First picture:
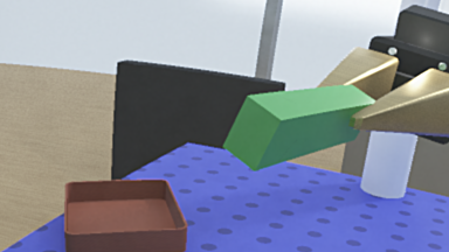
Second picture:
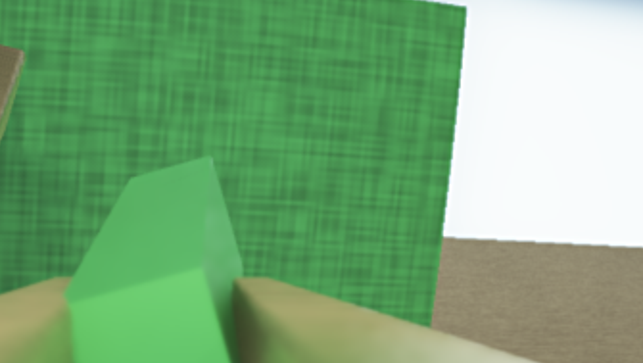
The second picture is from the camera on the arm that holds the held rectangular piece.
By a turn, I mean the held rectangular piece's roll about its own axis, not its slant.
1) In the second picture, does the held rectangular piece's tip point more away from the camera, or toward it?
away

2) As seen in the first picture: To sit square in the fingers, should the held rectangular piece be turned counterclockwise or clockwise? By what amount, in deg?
17° counterclockwise

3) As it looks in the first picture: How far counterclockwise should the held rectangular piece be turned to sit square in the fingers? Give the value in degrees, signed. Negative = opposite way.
+17

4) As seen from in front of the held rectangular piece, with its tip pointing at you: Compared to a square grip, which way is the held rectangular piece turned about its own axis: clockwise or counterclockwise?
clockwise

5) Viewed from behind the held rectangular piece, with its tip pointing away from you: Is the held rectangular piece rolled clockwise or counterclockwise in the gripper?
counterclockwise
